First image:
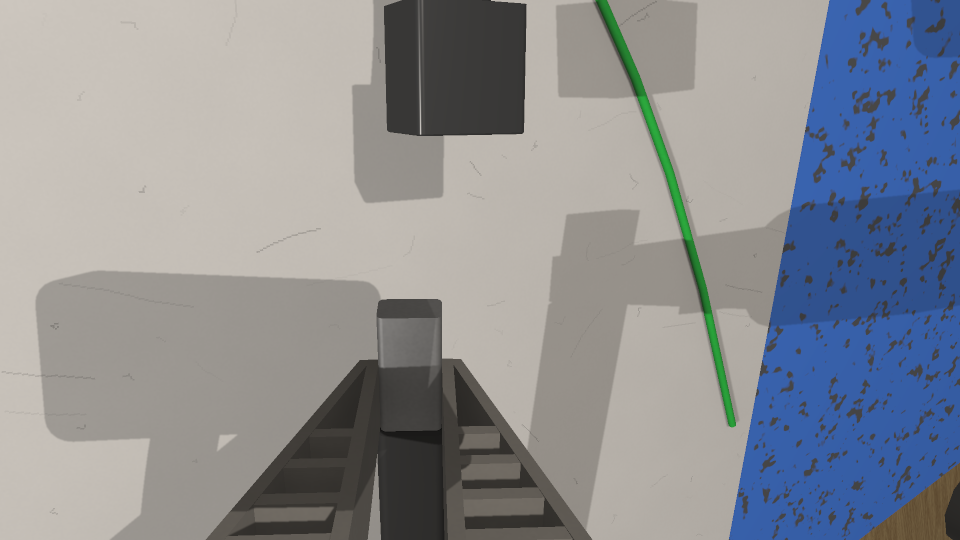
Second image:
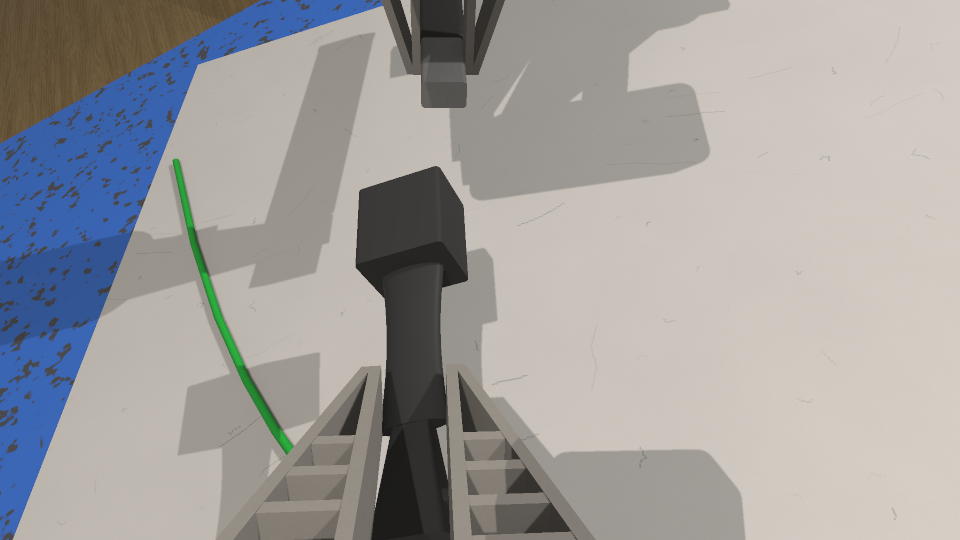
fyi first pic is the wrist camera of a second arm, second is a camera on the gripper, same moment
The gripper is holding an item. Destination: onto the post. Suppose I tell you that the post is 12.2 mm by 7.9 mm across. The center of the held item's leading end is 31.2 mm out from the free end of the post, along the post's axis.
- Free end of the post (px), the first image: (409, 308)
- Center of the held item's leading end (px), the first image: (454, 132)
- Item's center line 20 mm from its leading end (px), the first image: (454, 18)
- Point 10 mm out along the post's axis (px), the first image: (408, 259)
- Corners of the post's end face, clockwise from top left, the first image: (378, 299), (441, 298), (442, 318), (375, 318)
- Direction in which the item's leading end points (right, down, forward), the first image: [-0.01, 0.97, 0.24]
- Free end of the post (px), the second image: (443, 95)
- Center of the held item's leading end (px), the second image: (412, 198)
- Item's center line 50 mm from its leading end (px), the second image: (413, 385)
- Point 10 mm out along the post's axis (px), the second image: (444, 115)
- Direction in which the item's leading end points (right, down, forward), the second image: [-0.06, -0.81, 0.58]
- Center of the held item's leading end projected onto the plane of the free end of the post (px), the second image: (413, 127)
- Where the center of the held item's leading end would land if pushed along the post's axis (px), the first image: (452, 285)
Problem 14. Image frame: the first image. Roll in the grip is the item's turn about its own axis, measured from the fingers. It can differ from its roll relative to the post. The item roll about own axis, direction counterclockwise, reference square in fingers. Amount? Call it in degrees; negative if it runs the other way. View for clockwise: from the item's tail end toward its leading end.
23
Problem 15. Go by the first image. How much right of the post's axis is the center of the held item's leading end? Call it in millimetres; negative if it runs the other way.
8.4
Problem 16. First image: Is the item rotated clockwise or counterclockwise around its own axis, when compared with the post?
Counterclockwise
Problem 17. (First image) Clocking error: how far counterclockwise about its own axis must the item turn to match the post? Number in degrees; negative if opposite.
-23
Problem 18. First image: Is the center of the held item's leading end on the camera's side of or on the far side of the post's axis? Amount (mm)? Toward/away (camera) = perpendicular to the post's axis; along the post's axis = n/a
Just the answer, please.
Far side, 10.0 mm
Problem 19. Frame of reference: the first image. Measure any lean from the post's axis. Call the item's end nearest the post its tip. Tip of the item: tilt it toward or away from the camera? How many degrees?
Away, 10°
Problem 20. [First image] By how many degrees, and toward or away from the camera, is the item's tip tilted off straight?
10 degrees, toward the camera.
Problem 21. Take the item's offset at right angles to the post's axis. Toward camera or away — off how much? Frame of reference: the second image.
10.0 mm away from the camera.
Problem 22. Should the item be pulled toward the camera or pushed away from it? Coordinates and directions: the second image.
pulled
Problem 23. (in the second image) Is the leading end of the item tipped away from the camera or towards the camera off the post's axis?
Towards
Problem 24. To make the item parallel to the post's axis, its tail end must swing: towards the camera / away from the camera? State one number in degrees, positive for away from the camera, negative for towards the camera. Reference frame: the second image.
-10
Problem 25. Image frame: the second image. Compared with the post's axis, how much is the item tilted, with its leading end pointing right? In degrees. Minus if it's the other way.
0
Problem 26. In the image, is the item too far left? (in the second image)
Yes
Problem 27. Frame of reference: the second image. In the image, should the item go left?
No
